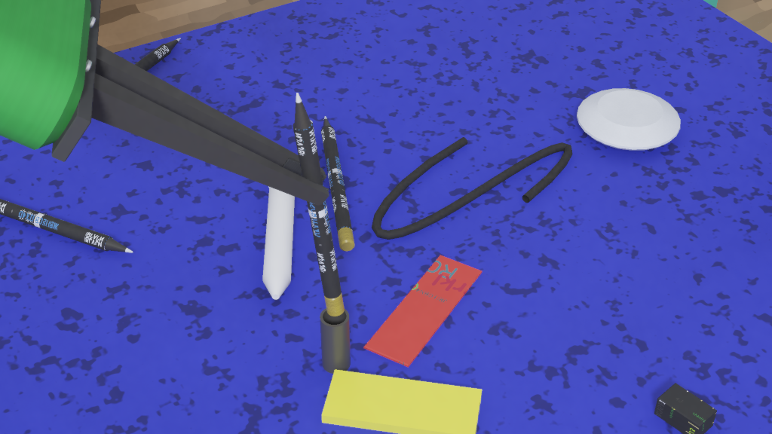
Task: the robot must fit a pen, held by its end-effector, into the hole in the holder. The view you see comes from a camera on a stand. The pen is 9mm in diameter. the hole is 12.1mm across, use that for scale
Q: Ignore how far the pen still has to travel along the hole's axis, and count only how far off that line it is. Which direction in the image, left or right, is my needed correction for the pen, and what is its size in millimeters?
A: Left, 0.8 mm
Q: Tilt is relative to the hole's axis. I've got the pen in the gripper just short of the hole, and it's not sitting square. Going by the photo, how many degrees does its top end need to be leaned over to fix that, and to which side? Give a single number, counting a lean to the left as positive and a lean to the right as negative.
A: -6°
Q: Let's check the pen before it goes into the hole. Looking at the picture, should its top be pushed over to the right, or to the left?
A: Right
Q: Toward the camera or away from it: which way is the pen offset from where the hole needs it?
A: Away
